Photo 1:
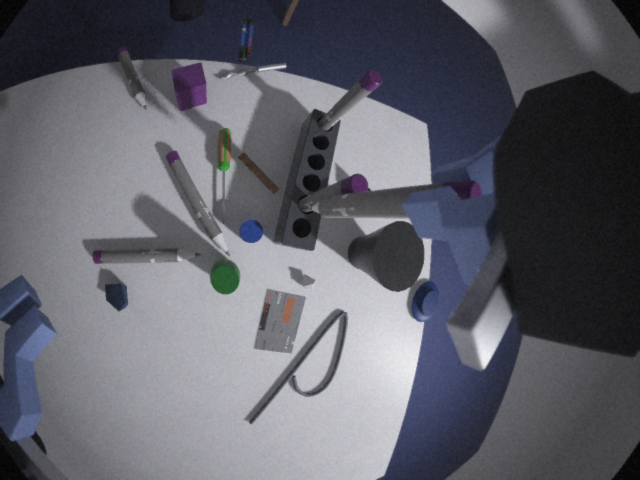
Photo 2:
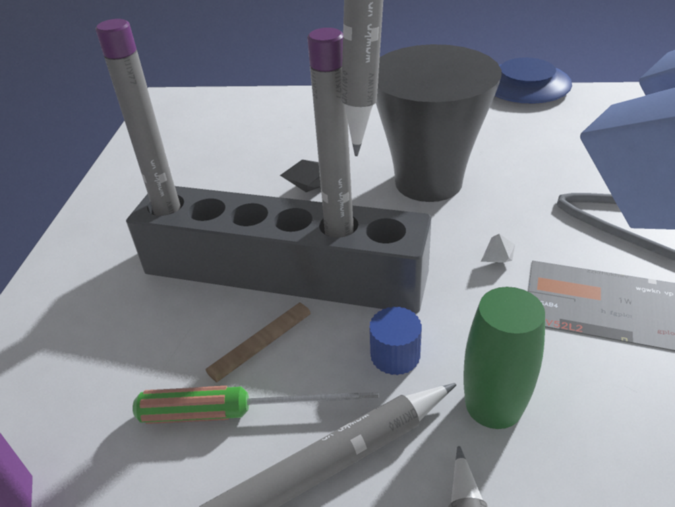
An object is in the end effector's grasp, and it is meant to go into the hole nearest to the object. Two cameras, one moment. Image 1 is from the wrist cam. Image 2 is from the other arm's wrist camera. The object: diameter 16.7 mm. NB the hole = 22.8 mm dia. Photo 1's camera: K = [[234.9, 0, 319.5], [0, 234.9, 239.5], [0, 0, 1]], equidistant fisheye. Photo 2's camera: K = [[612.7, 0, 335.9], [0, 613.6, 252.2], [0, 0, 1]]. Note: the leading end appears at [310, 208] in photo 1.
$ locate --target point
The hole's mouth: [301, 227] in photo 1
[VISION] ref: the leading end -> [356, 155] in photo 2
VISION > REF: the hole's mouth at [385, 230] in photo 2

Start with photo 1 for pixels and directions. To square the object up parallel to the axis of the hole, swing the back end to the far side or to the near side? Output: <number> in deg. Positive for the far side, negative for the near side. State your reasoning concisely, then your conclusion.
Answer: Leading end at [310, 208]
50 mm back along its center line: [342, 206]
If it were straight, that would be at [336, 200]
The difference has a component of 5.1 px to the far side
At about 1.23 px/mm, that's 5.1 / 1.23 = 4.1 mm
Its back end leans asin(4.1 / 50) = 5° that way, so its leading end points to the near side
Answer: -5
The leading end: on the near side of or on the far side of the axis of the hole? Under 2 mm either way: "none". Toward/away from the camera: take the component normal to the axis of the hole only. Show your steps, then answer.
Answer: Photo 1: leading end at [310, 208], hole at [301, 227]
Photo 2: leading end at [356, 155], hole at [385, 230]
Let g be the gap along the axis, d the offset away from photo 1's camera, and s the offset downward in photo 1
s ≈ -16.7 mm
In photo 1 it looks 10.3 mm out along the axis: 0.33 g + 0.94 d + 0.09 s = 10.3
In photo 2 it looks 37.1 mm out along the axis: 0.78 g + 0.61 d + 0.16 s = 37.1
Solving: g = 56.8 mm, d = -7.4 mm
Answer: Near side
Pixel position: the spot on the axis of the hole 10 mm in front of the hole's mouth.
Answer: [304, 227]
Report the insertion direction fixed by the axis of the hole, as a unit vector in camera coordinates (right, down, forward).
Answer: [-0.39, 0.00, 0.92]
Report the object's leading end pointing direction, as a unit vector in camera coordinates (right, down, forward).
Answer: [-0.49, -0.08, 0.87]
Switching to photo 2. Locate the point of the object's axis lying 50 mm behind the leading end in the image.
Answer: [361, 54]
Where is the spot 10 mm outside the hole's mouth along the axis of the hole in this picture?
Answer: [385, 216]
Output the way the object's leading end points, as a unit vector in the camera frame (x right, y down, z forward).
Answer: [-0.02, 0.82, 0.58]
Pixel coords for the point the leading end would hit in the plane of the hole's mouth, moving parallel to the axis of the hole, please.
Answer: [360, 243]
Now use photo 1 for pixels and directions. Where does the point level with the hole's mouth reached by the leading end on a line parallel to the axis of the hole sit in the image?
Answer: [292, 214]
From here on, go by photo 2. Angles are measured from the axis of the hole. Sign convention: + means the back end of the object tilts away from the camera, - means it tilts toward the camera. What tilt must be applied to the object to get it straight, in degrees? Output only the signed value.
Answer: -6
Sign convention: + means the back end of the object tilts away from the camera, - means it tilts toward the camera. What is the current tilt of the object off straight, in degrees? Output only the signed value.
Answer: +6
